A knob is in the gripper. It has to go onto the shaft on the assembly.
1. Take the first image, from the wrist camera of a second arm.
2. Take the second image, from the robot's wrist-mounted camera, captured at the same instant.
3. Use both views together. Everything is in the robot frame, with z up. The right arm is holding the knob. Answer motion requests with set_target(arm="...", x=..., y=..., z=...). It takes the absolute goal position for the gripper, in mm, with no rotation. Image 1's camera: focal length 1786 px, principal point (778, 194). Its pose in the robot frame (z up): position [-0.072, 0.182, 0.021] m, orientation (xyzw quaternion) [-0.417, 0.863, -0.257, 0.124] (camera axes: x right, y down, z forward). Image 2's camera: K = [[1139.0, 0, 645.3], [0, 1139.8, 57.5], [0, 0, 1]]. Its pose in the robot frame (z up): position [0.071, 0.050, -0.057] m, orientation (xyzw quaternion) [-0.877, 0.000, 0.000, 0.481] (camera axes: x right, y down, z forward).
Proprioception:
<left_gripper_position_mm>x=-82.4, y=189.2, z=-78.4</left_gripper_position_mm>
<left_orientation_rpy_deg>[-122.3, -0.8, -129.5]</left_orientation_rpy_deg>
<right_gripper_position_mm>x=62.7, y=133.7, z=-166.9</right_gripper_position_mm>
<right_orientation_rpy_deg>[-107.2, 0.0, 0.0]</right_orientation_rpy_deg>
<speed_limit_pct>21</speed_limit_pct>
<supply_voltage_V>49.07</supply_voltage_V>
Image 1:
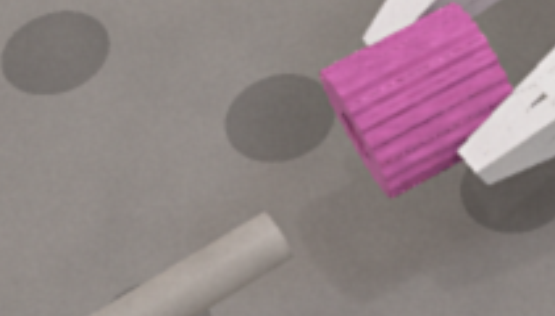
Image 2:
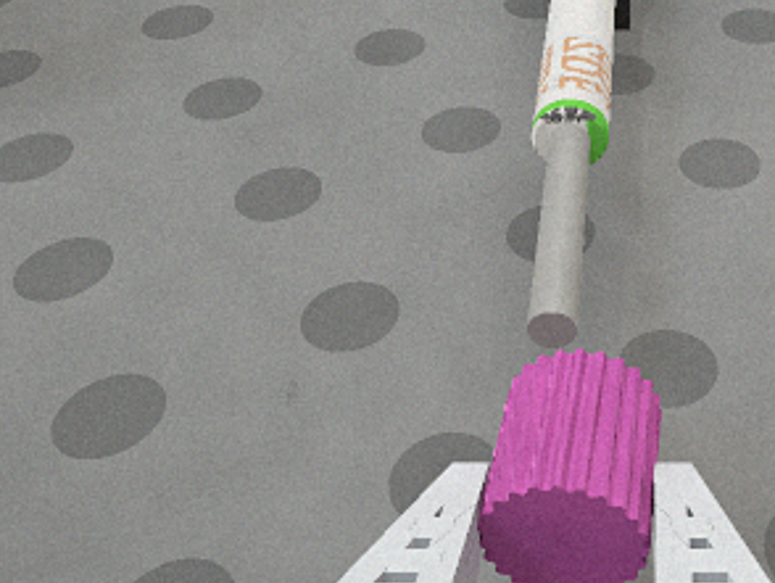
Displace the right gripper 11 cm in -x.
set_target(arm="right", x=-47.3, y=133.7, z=-166.9)
